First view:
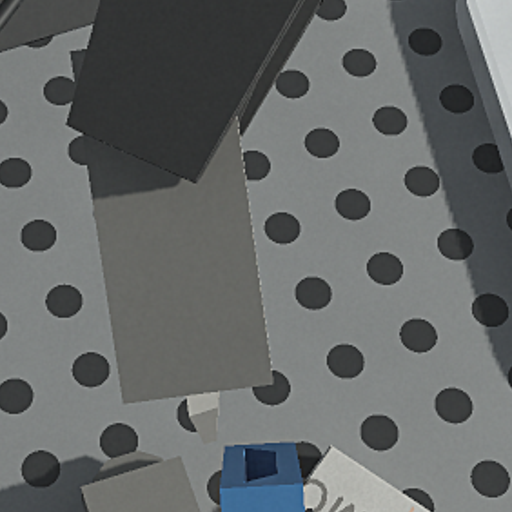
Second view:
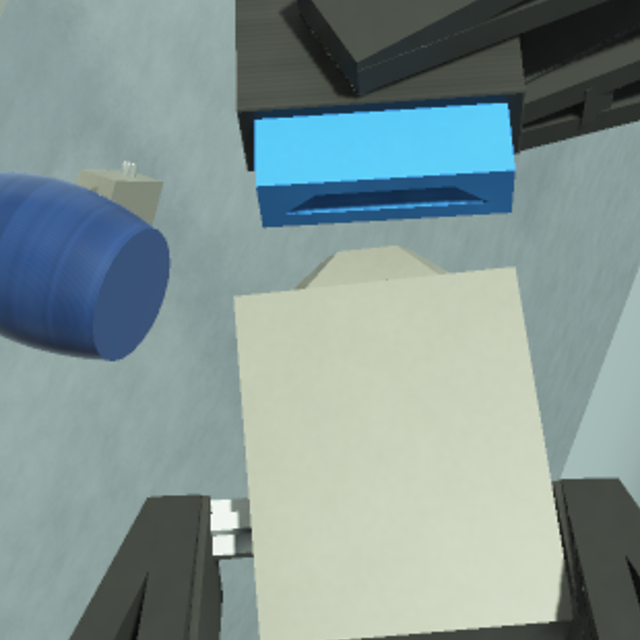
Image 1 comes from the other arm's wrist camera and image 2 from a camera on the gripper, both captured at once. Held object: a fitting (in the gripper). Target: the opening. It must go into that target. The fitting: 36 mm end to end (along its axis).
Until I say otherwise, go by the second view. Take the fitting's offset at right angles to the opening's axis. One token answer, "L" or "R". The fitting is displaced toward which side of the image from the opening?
L

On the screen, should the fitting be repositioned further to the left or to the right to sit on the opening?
It should be repositioned further to the right.

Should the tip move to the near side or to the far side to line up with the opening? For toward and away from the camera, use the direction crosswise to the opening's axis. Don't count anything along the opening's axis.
near side

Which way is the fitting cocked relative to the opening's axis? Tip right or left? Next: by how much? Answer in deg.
3° left

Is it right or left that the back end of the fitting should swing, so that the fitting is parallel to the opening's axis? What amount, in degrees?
3° left

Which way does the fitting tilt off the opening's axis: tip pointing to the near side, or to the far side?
near side

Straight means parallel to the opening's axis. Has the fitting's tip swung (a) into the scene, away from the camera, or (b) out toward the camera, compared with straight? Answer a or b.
b
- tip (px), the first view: [211, 435]
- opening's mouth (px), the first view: [260, 463]
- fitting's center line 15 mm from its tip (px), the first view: [188, 276]
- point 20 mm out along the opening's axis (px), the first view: [245, 246]
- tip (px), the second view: [367, 251]
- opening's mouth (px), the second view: [385, 199]
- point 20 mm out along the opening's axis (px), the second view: [398, 405]
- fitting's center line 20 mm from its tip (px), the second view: [393, 462]
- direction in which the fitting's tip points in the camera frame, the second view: [-0.06, -0.89, 0.46]
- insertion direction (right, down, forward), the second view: [0.00, -0.86, 0.51]
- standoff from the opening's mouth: 2.6 mm
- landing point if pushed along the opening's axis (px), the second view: [366, 226]
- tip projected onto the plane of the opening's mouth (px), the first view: [213, 462]
